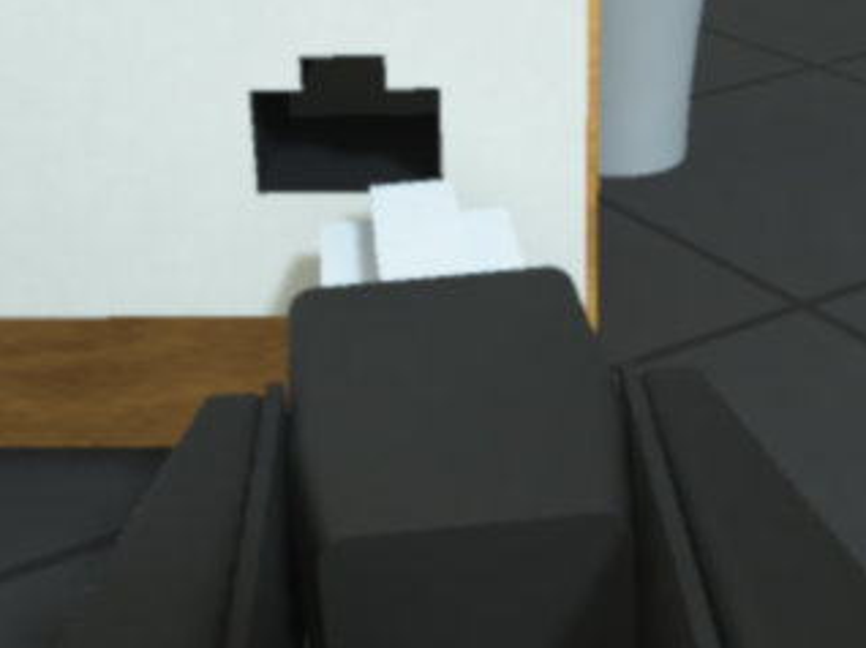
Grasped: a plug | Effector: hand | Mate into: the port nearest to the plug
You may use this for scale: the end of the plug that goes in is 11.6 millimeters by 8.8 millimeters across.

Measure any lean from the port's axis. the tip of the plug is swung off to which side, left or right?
left
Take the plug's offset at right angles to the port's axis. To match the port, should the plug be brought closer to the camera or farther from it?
Closer
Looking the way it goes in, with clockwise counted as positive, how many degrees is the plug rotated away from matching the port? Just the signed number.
-1.6
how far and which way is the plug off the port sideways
6 mm right
